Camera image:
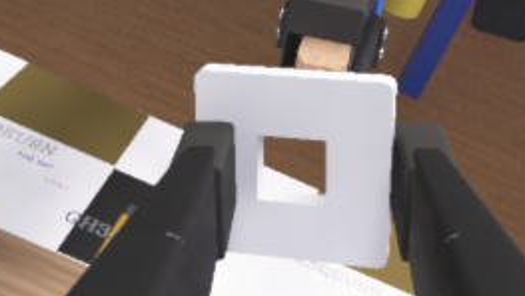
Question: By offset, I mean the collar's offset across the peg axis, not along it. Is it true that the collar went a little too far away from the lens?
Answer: Yes

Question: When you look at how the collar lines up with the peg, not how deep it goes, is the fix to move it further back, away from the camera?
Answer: No

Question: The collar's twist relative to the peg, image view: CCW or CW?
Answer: CCW

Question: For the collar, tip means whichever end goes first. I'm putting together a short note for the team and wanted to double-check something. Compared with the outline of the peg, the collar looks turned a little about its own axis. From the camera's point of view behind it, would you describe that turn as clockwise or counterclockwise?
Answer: Counterclockwise

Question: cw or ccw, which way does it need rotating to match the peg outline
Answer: cw

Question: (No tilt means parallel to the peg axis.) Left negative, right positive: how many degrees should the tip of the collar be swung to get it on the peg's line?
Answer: -6°
